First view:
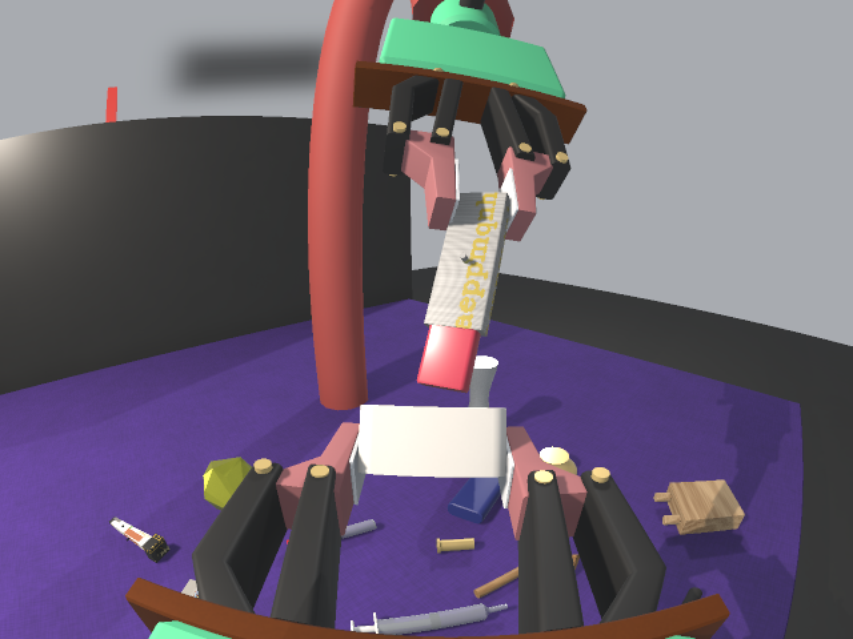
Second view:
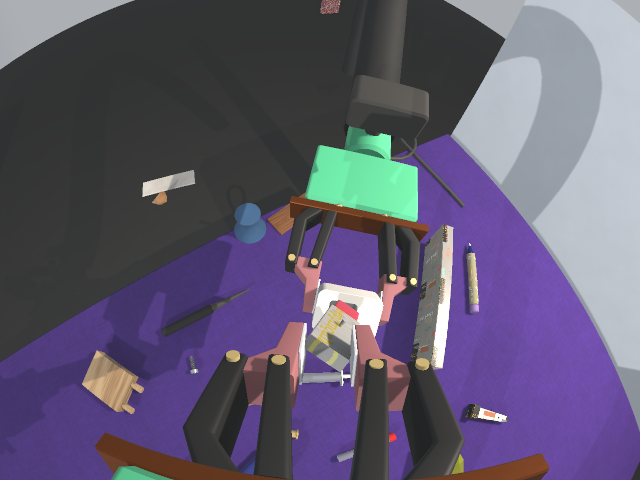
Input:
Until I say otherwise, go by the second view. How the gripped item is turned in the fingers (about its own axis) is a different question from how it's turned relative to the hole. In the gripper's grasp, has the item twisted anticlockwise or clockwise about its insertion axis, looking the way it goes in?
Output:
Clockwise

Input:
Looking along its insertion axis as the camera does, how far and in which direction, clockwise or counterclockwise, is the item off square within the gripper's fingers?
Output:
It's 31° clockwise off square in the fingers.

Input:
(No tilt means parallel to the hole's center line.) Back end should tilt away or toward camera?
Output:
away

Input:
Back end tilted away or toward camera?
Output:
toward

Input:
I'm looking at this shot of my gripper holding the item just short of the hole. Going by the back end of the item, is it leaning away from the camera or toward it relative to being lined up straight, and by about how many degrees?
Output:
Toward the camera, 5°

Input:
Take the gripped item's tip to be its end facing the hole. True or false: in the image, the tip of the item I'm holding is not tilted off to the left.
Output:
True

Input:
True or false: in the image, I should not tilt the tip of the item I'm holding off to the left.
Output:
False

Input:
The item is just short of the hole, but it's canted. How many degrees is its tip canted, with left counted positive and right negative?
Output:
-11°

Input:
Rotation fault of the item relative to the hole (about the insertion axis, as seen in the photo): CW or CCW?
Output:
CW

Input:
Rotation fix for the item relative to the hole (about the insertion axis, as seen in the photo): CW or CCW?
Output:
CCW

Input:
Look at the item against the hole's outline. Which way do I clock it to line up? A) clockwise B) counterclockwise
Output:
B

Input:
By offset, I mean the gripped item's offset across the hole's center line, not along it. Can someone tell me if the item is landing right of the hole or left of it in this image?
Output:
It's landing right of it.

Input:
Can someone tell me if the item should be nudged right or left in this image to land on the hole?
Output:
It should be nudged left.

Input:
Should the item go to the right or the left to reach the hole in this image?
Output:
The left
